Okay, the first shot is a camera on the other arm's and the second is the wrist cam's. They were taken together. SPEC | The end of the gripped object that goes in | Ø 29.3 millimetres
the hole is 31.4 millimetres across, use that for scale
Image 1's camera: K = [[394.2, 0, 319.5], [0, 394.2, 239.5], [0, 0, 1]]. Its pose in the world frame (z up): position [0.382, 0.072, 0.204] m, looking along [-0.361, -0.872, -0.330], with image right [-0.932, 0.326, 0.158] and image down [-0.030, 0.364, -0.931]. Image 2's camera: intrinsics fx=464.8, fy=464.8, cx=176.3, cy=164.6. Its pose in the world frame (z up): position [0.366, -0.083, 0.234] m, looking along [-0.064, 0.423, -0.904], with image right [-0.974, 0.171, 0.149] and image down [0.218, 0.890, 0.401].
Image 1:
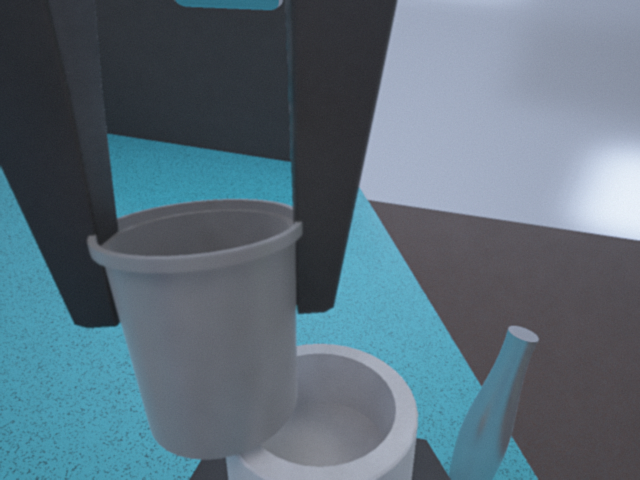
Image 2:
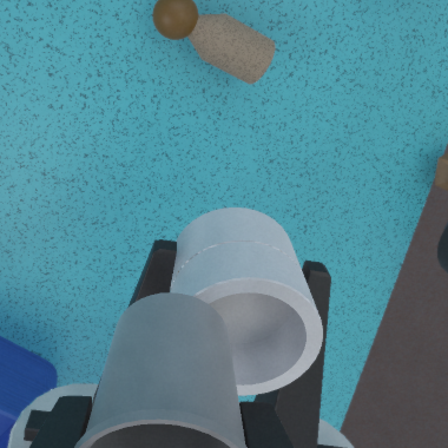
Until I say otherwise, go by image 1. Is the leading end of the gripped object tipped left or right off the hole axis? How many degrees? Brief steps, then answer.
Leading end at (225, 398)
30 mm back along its center line: (207, 263)
If it were straight, that would be at (211, 265)
The difference has a component of 4.6 px left
At about 5.74 px/mm, that's 4.6 / 5.74 = 0.8 mm
Its tail end leans asin(0.8 / 30) = 2° that way, so its leading end points right
Answer: right, 2 deg

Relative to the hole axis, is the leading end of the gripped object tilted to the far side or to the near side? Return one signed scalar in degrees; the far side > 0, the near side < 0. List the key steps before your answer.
If it were straight, the gripped object would be seen about 49° from end-on
It's seen about 51° from end-on
Its tail end leans 51 - 49 = 2° to the far side, so its leading end points to the near side
Answer: -2
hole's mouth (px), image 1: (320, 400)
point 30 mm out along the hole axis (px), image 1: (320, 270)
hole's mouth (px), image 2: (245, 341)
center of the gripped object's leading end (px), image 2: (171, 340)
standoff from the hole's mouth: 1.6 mm
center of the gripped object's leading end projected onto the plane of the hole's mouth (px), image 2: (171, 335)
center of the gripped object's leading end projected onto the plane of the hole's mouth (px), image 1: (226, 404)

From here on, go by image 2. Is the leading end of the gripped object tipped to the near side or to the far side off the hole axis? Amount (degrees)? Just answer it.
far side, 2 deg
